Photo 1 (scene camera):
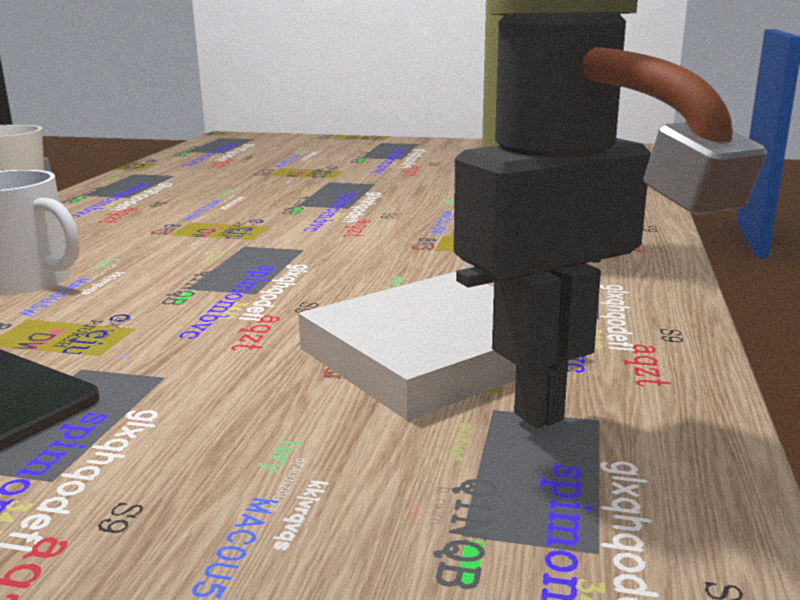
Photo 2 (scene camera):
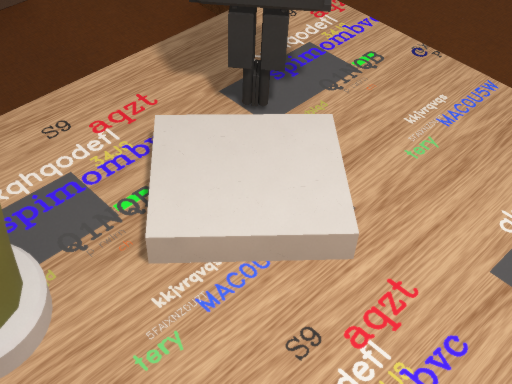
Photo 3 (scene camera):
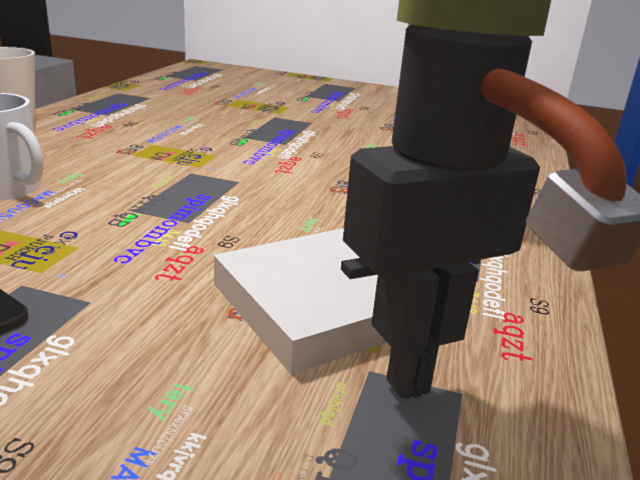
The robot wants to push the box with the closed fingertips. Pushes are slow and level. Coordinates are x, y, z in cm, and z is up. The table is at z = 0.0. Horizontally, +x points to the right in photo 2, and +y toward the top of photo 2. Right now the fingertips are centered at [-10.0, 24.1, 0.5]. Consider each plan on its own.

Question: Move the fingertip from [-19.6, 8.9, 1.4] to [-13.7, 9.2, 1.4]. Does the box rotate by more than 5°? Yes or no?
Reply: Yes

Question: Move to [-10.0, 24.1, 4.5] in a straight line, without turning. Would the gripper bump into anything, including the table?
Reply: No

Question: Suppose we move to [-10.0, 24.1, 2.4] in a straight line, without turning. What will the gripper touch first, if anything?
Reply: Nothing

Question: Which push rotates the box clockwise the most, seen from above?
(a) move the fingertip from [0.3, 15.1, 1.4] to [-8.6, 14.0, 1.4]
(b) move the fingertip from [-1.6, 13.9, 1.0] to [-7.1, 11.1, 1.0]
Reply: (b)

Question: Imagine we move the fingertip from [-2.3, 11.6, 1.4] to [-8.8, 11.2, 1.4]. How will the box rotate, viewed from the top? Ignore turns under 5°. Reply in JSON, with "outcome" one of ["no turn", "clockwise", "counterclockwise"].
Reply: {"outcome": "clockwise"}

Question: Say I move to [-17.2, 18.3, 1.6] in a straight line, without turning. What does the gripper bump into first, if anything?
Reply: The box

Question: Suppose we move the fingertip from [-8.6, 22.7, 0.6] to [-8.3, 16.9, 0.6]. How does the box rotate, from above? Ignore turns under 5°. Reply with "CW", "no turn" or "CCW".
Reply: CW

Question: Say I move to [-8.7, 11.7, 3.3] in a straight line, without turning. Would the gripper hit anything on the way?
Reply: Yes.

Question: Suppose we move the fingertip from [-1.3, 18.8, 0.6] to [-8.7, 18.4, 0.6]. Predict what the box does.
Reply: It slides, and turns counterclockwise by about 20° (seen from above).

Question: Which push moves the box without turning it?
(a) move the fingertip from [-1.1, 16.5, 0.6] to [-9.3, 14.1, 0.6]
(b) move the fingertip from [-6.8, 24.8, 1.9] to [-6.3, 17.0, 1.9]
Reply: (a)

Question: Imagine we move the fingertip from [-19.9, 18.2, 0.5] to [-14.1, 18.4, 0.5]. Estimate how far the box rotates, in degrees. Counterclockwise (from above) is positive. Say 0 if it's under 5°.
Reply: -18

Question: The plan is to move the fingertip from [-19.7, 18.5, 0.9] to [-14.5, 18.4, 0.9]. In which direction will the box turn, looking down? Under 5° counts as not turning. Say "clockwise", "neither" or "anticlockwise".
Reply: clockwise
